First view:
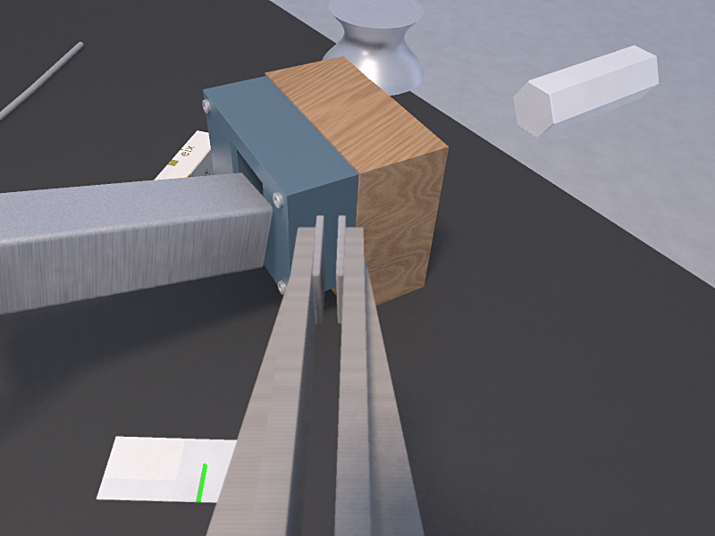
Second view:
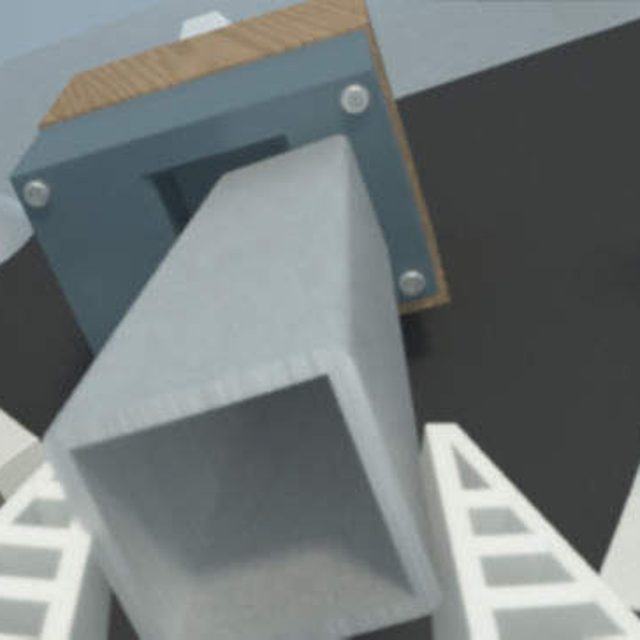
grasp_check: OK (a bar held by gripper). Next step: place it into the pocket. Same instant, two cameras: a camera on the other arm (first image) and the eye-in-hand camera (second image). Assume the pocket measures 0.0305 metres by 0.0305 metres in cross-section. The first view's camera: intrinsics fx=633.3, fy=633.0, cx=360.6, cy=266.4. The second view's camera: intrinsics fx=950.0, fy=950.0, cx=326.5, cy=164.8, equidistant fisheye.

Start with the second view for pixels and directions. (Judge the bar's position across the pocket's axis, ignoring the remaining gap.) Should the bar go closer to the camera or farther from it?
Farther

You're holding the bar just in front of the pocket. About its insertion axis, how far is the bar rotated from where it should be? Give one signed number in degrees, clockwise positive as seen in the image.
-3°

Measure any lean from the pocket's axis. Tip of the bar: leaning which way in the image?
Right

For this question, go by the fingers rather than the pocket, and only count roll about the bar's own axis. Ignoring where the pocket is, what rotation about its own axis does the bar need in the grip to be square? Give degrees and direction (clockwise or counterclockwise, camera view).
21° clockwise

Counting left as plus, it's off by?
-14.9 mm

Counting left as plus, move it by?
14.9 mm

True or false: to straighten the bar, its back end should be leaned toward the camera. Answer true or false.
false

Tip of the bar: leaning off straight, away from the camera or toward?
Away

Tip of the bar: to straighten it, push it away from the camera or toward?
Toward
